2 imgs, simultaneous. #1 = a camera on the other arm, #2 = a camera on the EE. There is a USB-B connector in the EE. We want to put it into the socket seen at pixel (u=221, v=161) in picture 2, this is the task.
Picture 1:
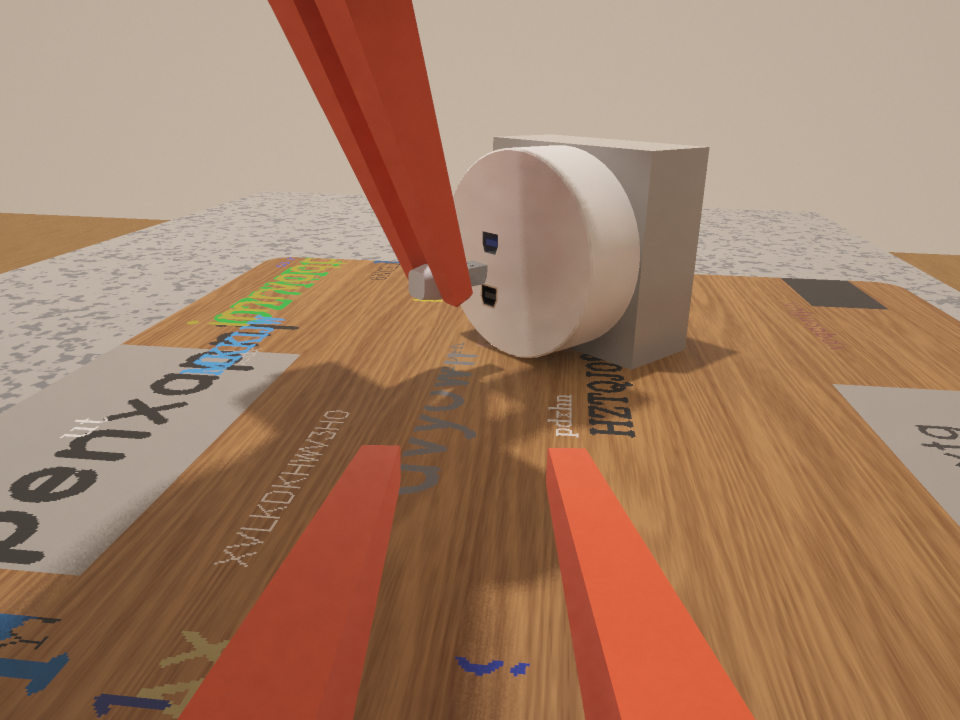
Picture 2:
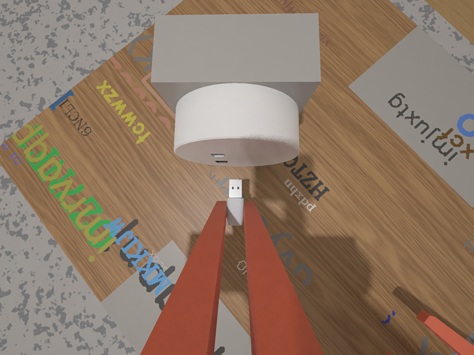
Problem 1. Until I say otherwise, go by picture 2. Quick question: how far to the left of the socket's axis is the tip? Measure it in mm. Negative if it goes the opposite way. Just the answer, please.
-10.0
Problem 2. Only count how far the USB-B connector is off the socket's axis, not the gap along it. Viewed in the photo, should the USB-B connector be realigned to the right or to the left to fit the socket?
Left
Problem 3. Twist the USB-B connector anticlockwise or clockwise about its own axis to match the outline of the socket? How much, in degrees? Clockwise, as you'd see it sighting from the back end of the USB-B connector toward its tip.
2° anticlockwise
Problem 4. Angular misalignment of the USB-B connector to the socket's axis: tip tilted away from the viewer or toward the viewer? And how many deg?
0°
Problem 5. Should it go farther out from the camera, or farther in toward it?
Farther out from the camera, 14.6 mm.
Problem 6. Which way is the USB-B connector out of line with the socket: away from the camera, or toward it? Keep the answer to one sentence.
It is out of line toward the camera.
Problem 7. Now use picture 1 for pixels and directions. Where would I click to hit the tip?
x=480, y=272
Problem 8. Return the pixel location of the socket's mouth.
x=488, y=296
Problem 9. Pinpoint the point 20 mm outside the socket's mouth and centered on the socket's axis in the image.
x=449, y=304
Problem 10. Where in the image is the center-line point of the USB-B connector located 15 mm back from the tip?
x=448, y=278
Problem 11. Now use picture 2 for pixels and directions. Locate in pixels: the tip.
x=235, y=179
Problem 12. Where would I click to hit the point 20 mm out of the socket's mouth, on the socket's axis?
x=221, y=188
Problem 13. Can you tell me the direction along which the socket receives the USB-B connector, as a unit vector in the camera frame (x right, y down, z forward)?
[0.01, -0.99, 0.12]
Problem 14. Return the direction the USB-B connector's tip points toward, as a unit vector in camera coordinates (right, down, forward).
[0.01, -0.99, 0.12]
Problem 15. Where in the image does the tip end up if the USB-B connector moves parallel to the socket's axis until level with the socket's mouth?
x=235, y=157
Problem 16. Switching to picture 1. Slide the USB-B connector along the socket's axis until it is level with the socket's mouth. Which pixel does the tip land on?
x=509, y=266
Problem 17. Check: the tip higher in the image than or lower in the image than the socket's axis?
Higher
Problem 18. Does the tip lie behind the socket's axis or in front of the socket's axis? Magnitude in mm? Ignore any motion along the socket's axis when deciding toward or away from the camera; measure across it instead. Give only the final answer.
15.0 mm in front
